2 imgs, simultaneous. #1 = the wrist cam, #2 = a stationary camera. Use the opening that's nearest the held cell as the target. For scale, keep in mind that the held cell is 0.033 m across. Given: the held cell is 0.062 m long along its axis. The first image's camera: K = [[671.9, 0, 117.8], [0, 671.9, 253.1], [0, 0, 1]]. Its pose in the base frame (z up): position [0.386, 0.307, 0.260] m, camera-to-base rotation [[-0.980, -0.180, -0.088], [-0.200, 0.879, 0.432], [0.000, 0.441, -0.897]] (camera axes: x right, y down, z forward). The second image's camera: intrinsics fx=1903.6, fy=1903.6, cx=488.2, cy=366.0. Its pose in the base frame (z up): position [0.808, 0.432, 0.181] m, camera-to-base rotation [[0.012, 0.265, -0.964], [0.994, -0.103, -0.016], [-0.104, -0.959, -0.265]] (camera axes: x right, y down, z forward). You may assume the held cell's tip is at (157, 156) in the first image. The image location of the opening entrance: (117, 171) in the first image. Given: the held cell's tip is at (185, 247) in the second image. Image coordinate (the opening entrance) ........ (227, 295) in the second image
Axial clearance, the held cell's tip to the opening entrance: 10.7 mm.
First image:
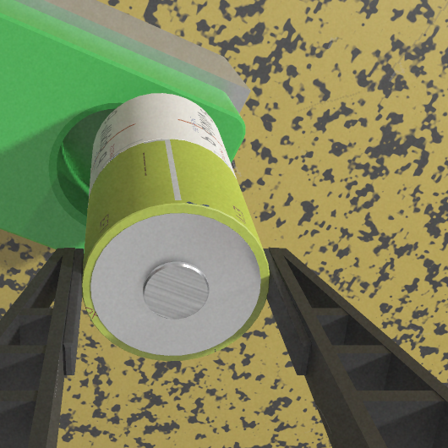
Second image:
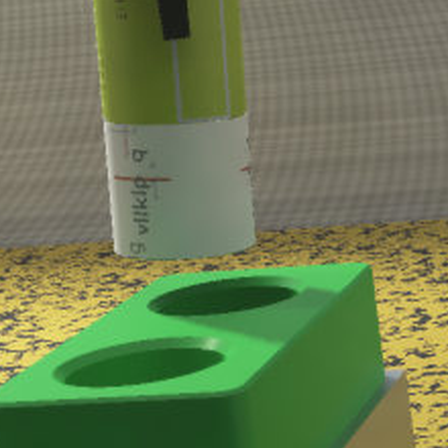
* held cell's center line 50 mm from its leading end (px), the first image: (171, 256)
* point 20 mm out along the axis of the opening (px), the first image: (117, 198)
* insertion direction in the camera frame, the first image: [0.00, -0.44, 0.90]
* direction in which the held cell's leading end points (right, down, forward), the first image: [0.00, -0.50, 0.86]
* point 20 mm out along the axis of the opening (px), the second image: (215, 211)
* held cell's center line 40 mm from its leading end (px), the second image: (172, 77)
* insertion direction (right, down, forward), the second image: [0.10, 0.96, 0.26]
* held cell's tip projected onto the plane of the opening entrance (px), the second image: (192, 291)
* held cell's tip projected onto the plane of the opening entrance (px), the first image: (155, 144)

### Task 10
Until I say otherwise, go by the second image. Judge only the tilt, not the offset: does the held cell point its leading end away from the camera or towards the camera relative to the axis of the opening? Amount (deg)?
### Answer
0°

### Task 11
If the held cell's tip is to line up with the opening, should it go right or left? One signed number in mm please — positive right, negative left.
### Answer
8.0

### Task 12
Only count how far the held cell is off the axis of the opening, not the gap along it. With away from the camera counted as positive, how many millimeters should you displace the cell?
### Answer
-9.9 mm

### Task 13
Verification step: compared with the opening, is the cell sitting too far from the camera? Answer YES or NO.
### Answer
YES
